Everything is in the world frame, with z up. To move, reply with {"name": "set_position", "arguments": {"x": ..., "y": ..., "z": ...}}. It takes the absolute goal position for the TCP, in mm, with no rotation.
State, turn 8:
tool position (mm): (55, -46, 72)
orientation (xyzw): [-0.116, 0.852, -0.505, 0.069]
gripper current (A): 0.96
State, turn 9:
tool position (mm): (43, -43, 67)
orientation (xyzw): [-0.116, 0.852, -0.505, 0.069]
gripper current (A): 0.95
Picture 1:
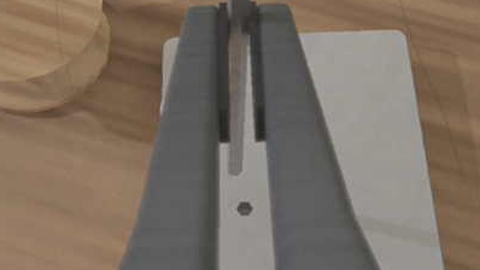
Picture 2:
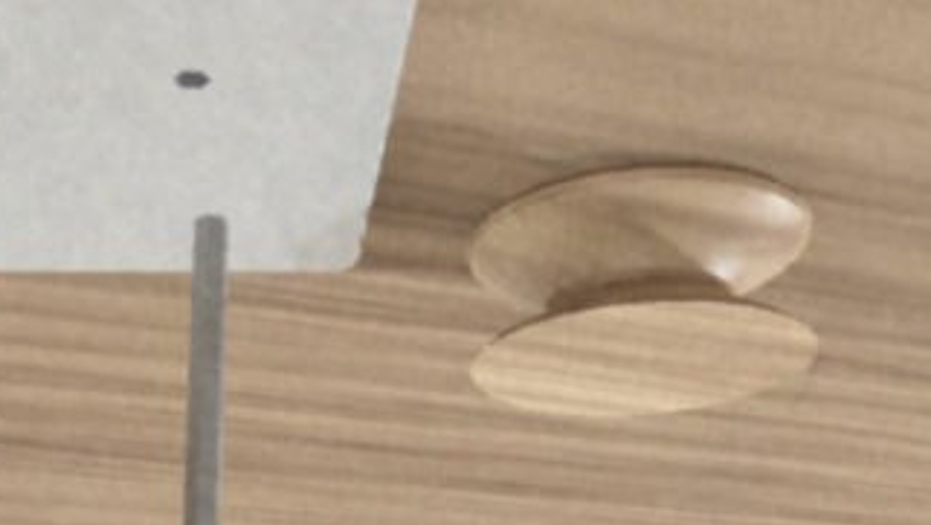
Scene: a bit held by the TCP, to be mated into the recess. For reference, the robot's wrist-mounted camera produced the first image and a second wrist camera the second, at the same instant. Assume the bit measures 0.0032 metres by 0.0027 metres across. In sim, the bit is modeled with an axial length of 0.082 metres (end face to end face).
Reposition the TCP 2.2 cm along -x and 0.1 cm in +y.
{"name": "set_position", "arguments": {"x": 21, "y": -42, "z": 67}}
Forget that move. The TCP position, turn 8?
(55, -46, 72)
